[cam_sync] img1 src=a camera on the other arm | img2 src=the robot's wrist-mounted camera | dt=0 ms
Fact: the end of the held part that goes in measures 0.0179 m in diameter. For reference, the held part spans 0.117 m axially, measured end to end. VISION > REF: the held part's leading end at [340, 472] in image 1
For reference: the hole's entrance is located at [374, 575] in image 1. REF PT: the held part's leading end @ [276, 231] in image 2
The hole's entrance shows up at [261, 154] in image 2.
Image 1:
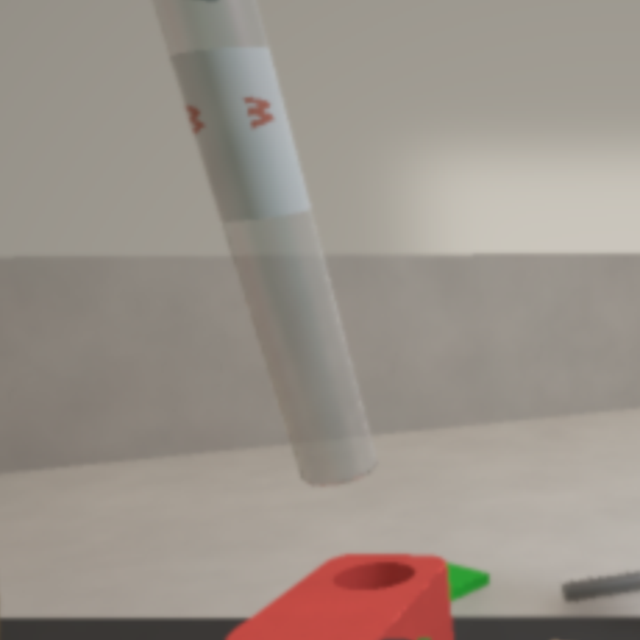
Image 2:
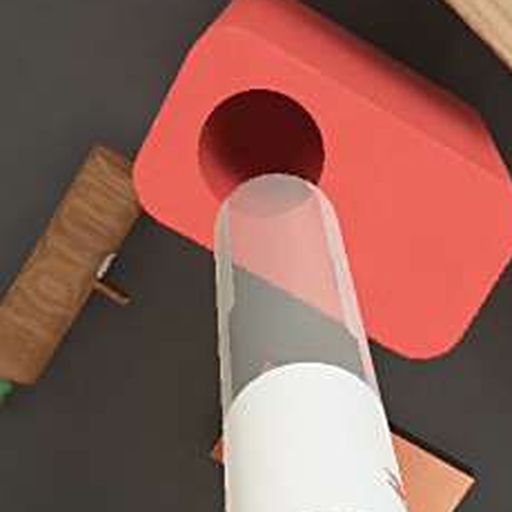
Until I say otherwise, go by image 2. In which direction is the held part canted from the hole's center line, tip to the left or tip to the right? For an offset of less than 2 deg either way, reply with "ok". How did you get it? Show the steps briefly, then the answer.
Tip at [276, 231]
50 mm back along its center line: [300, 400]
If it were straight, that would be at [252, 340]
The difference has a component of 45.6 px to the right
At about 8.87 px/mm, that's 45.6 / 8.87 = 5.1 mm
Its back end leans asin(5.1 / 50) = 6° that way, so its tip points to the left
Answer: Left
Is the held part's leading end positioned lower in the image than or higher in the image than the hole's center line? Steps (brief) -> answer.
Tip at [276, 231], hole at [261, 154]
Gap along the axis ≈ 28.7 mm
Pushed straight in, it lands at [285, 188]
Its miss has a component of 33.9 px toward the bottom of the picture
Scale that way ≈ 6.23 px/mm
Offset = 33.9 / 6.23 = 5.4 mm
Answer: Lower
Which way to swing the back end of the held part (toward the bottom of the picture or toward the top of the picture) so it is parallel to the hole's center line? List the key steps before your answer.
Tip at [276, 231]
50 mm back along its center line: [300, 400]
If it were straight, that would be at [252, 340]
The difference has a component of 61.9 px toward the bottom of the picture
At about 8.4 px/mm, that's 61.9 / 8.4 = 7.4 mm
Its back end leans asin(7.4 / 50) = 9° that way, so its tip points toward the top of the picture
Answer: Up
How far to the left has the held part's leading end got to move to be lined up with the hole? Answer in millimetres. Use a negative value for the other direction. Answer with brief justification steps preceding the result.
Tip at [276, 231], hole at [261, 154]
Gap along the axis ≈ 28.7 mm
Pushed straight in, it lands at [285, 188]
Its miss has a component of 23.6 px to the right
Scale that way ≈ 6.17 px/mm
Offset = 23.6 / 6.17 = 3.8 mm
Answer: 3.8
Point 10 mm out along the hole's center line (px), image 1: [370, 538]
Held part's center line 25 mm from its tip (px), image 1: [311, 370]
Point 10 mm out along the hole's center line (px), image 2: [257, 167]
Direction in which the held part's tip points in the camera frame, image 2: [-0.10, -0.55, 0.83]
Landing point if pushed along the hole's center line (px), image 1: [354, 583]
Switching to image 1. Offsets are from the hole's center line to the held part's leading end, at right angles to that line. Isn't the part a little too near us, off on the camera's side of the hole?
Yes
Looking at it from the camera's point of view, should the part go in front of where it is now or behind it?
behind
